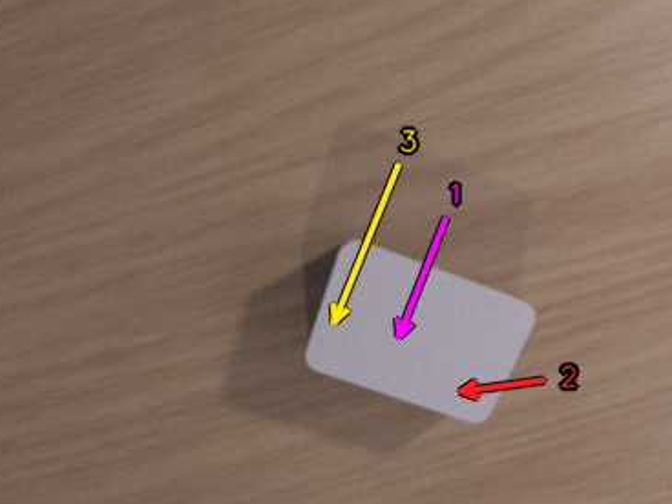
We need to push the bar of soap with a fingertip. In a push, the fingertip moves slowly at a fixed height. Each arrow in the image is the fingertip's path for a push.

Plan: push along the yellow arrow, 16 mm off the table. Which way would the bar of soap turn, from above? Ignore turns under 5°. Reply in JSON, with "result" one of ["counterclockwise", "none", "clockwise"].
{"result": "counterclockwise"}
